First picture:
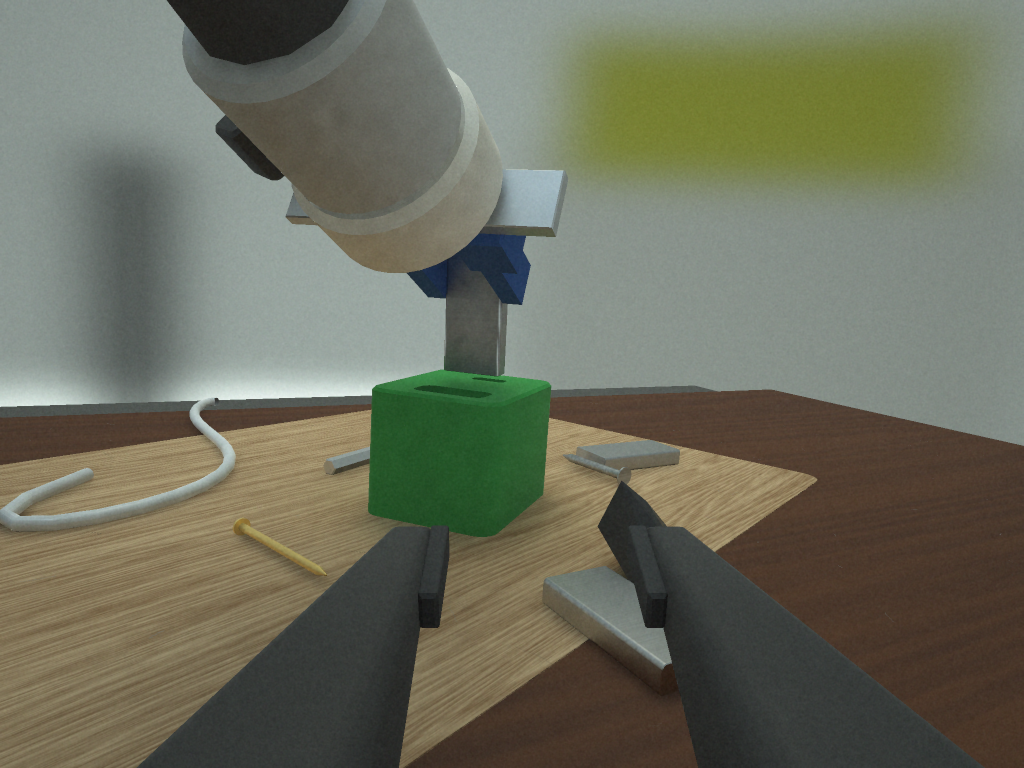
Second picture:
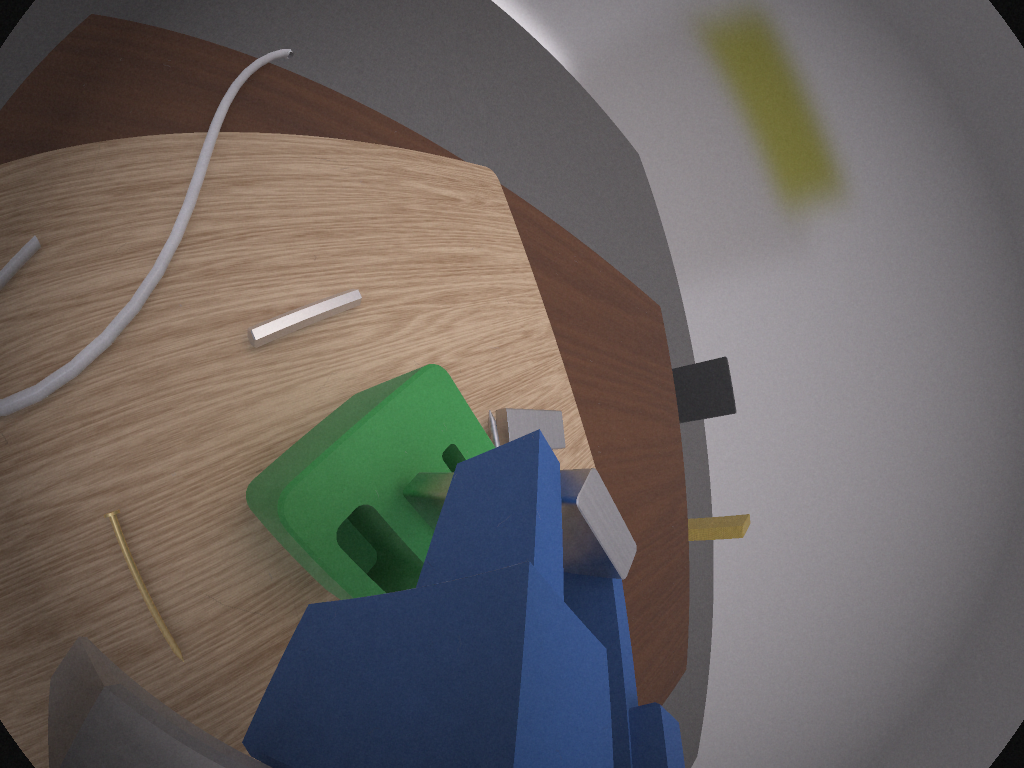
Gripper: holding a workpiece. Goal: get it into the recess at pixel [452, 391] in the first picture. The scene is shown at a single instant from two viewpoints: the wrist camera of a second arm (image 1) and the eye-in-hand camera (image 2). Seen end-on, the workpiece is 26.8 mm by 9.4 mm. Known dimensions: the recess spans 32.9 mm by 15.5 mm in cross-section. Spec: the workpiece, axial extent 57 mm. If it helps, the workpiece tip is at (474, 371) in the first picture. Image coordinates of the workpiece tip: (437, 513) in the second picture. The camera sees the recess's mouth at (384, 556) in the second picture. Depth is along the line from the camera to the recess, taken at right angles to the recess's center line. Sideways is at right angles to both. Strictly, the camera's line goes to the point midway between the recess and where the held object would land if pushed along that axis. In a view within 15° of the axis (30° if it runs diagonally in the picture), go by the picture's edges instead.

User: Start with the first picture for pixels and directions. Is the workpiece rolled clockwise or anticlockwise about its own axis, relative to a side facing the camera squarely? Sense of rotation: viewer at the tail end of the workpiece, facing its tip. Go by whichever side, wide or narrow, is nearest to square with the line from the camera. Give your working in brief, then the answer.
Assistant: Across its tip, its midline runs from (446, 368) to (501, 375)
Square to the camera, that would run from (444, 370) to (503, 373)
So it's rolled about 22° clockwise
Final answer: clockwise

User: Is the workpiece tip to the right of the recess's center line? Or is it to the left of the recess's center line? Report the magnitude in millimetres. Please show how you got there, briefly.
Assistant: Tip at (474, 371), recess at (452, 391)
Gap along the axis ≈ 6.3 mm
Pushed straight in, it lands at (473, 385)
Its miss has a component of 20.1 px to the right
Scale that way ≈ 2.28 px/mm
Offset = 20.1 / 2.28 = 8.8 mm
Final answer: right, 8.8 mm

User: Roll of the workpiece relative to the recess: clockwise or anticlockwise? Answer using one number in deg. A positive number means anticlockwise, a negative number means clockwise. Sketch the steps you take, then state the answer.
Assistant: Across its tip, its midline runs from (446, 368) to (501, 375)
Matched to the recess, that would run from (447, 368) to (501, 375)
So it's rolled about 1° anticlockwise
Final answer: 1

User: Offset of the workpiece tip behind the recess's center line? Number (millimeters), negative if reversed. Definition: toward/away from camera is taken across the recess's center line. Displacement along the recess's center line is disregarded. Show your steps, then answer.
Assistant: The first picture: tip at (474, 371), recess at (452, 391)
The second picture: tip at (437, 513), recess at (384, 556)
Let g be the gap along the axis, d the offset away from the first picture's camera, and s the offset to the right in the first picture
s ≈ 8.8 mm
In the first picture it looks 9.2 mm out along the axis: 0.98 g + 0.17 d = 9.2
In the second picture it looks -17.3 mm across the axis (down is positive): -1.0 d + 0.03 s = -17.3
Solving: g = 6.3 mm, d = 17.6 mm
Final answer: 17.6

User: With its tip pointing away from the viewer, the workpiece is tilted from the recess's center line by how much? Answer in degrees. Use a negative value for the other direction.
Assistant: 2

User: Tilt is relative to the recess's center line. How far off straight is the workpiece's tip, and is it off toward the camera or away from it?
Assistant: 2°, away from the camera
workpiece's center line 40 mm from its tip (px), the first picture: (477, 282)
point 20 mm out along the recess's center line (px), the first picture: (455, 344)
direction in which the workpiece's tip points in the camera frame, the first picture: [-0.05, 0.98, 0.19]
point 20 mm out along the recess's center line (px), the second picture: (424, 568)
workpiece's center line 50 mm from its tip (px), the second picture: (580, 527)
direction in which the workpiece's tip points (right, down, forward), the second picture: [-0.73, 0.18, 0.66]
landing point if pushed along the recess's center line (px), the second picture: (424, 512)
